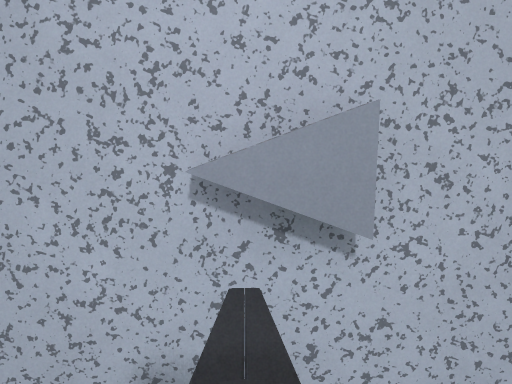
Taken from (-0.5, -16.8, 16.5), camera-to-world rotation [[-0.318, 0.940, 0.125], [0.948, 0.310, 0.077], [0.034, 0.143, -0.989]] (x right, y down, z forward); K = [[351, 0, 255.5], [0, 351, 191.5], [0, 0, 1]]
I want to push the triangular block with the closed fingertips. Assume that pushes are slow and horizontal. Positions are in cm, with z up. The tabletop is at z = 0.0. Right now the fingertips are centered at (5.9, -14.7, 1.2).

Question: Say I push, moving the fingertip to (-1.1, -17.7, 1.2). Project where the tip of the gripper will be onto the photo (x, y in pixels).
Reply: (229, 122)

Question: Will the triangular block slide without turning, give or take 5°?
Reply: No.
